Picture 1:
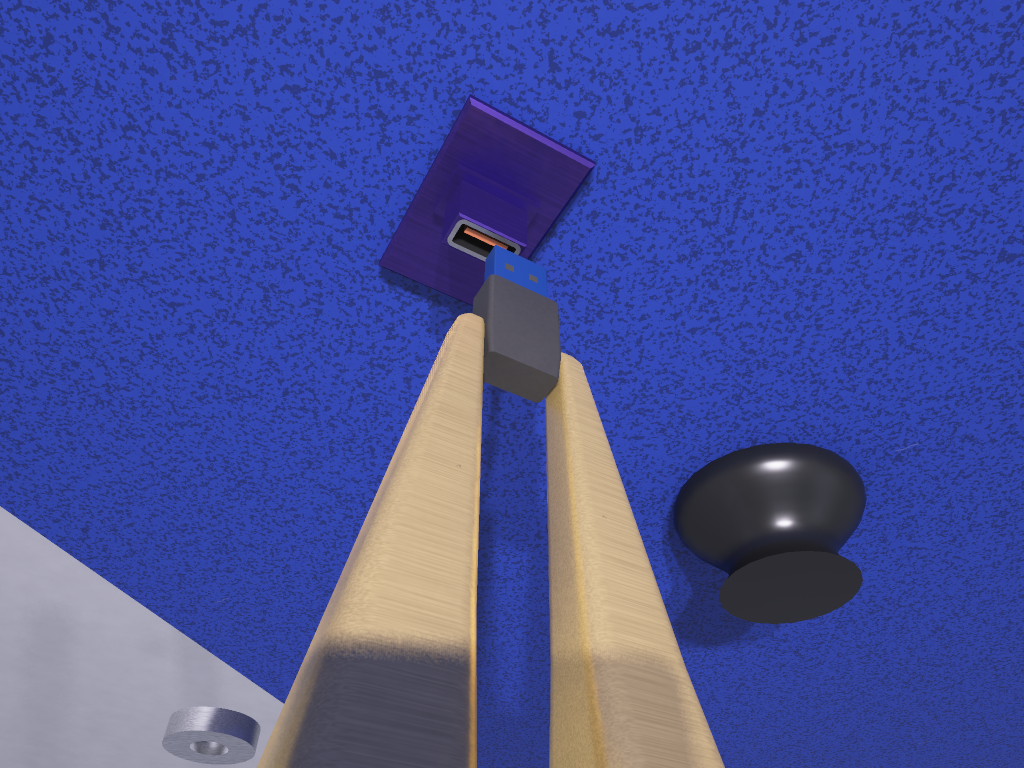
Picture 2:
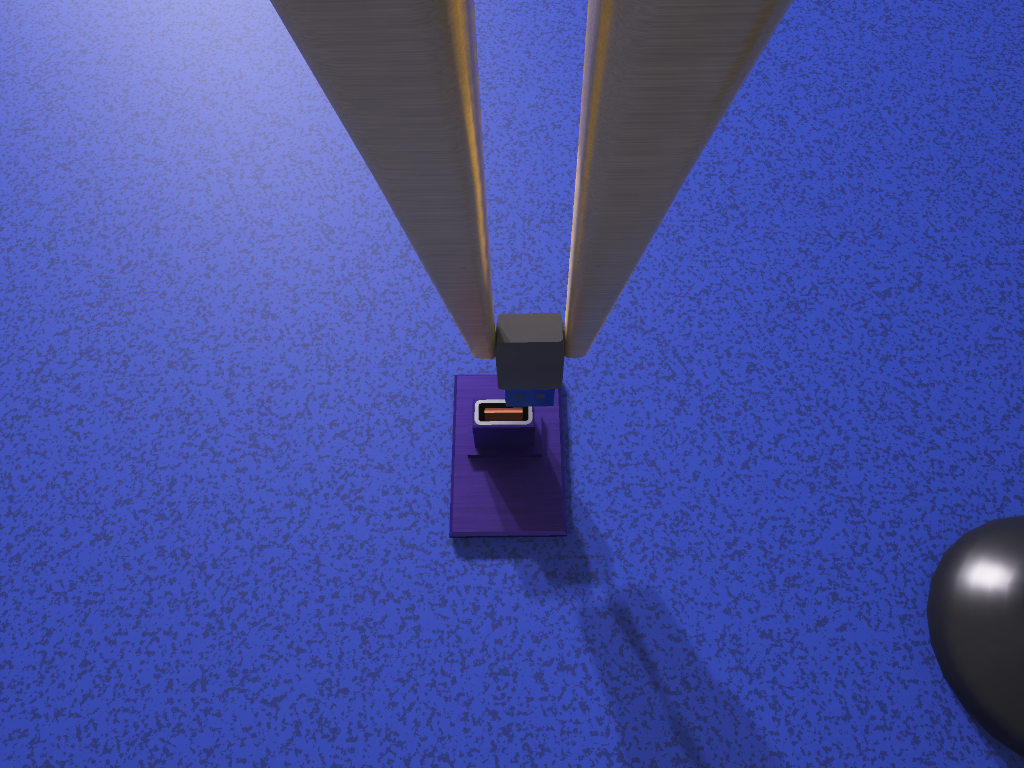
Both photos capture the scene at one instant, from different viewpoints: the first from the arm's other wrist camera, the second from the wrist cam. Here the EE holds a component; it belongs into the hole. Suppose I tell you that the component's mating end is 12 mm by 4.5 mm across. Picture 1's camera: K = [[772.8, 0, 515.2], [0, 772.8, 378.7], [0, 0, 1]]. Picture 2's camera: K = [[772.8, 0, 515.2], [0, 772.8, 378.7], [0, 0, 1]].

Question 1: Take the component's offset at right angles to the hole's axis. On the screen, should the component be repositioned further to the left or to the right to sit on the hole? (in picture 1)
It should be repositioned further to the left.

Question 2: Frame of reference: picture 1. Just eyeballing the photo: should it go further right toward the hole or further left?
It should go further left.

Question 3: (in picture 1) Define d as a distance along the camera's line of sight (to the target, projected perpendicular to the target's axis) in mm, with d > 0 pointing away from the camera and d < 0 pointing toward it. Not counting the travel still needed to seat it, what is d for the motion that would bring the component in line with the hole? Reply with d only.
-1.6

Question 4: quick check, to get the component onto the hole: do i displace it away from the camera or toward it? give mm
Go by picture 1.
toward the camera, 1.6 mm
